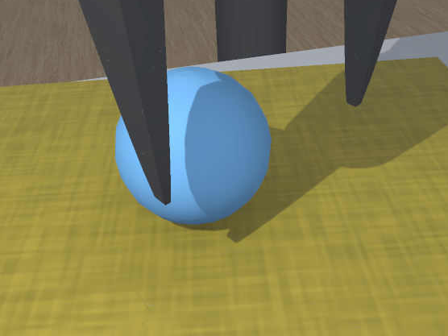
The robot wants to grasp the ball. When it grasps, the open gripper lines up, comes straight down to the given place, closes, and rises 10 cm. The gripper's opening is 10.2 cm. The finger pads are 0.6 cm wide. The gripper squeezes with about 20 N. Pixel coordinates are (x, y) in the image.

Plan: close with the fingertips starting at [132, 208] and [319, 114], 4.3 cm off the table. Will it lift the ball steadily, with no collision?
No
